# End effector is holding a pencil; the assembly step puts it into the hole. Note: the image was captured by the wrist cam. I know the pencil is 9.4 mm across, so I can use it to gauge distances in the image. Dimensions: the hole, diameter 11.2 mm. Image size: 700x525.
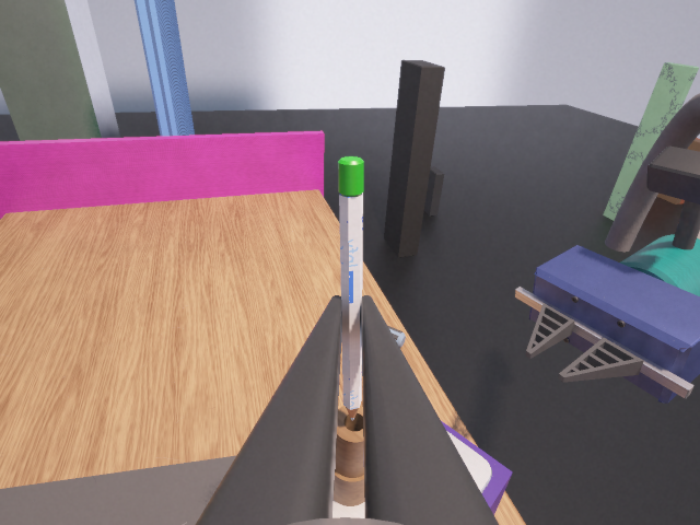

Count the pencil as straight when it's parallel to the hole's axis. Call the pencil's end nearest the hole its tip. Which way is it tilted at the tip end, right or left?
right
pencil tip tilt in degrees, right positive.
3.3
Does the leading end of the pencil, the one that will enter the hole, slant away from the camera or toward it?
toward
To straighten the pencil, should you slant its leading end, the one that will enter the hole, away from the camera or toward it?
away
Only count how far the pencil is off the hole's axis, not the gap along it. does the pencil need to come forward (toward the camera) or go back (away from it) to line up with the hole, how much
back, 2.2 mm
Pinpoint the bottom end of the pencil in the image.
(352,420)
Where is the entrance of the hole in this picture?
(354,421)
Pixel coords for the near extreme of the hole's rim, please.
(354,431)
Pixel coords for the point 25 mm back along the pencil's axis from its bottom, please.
(352,382)
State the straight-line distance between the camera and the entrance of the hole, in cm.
23.0 cm
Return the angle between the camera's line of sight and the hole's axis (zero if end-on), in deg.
36.7
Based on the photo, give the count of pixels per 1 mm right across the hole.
1.9
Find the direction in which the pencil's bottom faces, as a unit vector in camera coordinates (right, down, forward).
[0.00, 0.90, 0.44]
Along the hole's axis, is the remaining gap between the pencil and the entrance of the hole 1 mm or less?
no
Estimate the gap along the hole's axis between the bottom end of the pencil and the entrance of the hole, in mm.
4.3
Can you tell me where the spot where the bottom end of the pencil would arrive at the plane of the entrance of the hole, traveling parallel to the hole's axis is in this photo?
(352,425)
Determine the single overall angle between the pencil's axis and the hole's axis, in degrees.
5.8
